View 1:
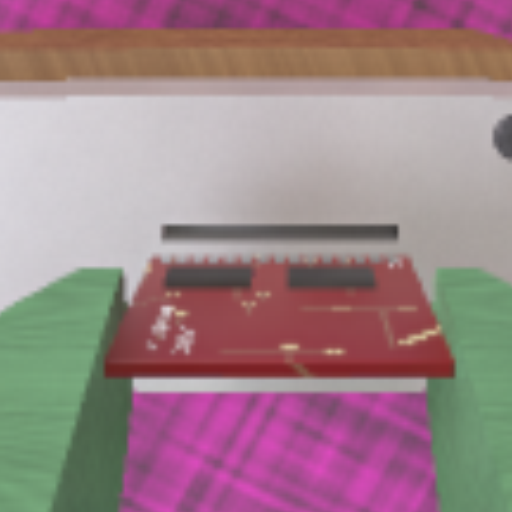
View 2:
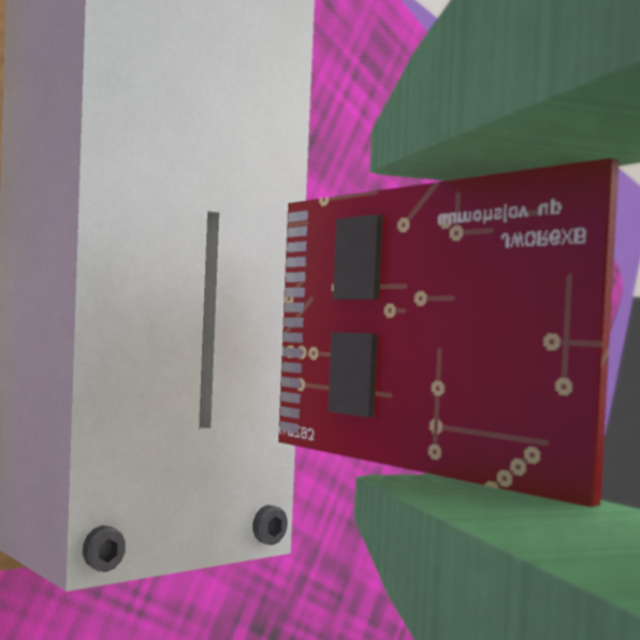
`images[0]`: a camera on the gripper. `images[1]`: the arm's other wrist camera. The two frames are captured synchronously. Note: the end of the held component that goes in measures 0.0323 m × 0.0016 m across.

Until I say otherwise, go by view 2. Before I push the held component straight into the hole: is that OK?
Yes. It's lined up and straight, so push it straight in.
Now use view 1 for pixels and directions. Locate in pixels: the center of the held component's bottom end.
(280, 261)
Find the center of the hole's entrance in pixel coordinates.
(280, 233)
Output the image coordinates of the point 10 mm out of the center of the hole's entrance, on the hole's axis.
(280, 249)
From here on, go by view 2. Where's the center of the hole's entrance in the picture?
(209, 320)
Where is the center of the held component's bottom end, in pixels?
(286, 323)
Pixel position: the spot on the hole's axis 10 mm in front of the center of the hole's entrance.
(252, 322)
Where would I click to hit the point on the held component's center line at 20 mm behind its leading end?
(407, 327)
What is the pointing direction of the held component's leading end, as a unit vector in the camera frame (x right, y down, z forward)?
[-0.55, -0.05, 0.84]
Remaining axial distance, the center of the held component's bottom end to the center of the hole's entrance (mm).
16.8 mm
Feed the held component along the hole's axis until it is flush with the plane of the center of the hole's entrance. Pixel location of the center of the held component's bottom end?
(209, 320)
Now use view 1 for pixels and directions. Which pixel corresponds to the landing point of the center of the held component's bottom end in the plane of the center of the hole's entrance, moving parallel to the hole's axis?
(280, 232)
